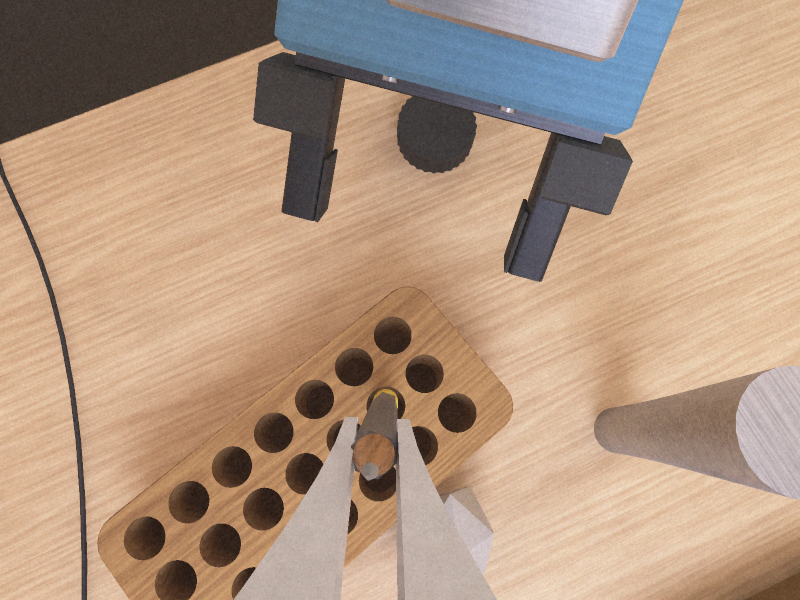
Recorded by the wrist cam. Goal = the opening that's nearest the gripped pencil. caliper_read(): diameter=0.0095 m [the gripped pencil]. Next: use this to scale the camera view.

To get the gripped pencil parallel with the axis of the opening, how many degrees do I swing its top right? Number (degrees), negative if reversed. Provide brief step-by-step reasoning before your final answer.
Bottom at (385, 401)
50 mm back along its center line: (382, 416)
If it were straight, that would be at (385, 394)
The difference has a component of 3.3 px left
At about 3.33 px/mm, that's 3.3 / 3.33 = 1.0 mm
Its top leans asin(1.0 / 50) = 1° that way, so its bottom points right
=> 1
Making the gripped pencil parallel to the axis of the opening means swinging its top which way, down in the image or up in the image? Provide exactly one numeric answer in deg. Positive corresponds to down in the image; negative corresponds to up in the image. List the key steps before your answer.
Bottom at (385, 401)
50 mm back along its center line: (382, 416)
If it were straight, that would be at (385, 394)
The difference has a component of 22.2 px down in the image
At about 3.38 px/mm, that's 22.2 / 3.38 = 6.6 mm
Its top leans asin(6.6 / 50) = 8° that way, so its bottom points up in the image
=> -8
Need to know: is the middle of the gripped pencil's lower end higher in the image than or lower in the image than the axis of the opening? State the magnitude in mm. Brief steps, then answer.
Bottom at (385, 401), opening at (385, 406)
Gap along the axis ≈ 1.9 mm
Pushed straight in, it lands at (385, 401)
Its miss has a component of 4.5 px up in the image
Scale that way ≈ 2.65 px/mm
Offset = 4.5 / 2.65 = 1.7 mm
=> 1.7 mm higher
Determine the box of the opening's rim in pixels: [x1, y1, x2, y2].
[366, 386, 405, 425]
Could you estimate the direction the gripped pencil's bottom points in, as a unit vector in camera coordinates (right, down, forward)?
[-0.01, 0.09, 1.00]
